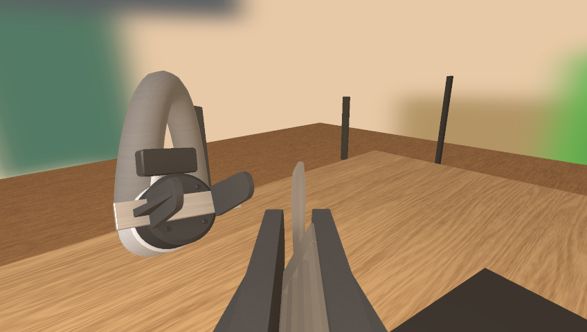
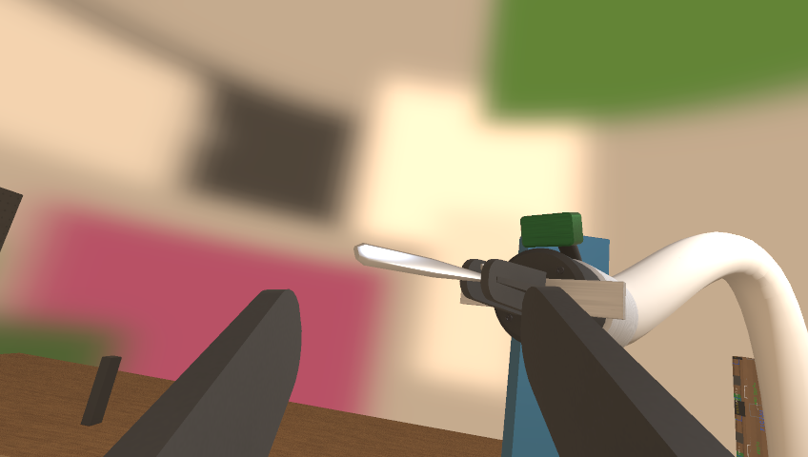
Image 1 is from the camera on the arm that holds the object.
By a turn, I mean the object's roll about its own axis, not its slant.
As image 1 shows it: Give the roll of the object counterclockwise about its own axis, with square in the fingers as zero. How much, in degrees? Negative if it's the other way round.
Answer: -28
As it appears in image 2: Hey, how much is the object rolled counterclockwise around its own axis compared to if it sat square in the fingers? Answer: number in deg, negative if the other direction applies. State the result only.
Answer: +28
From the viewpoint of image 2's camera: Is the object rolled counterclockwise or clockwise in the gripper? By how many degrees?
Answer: 28 degrees counterclockwise
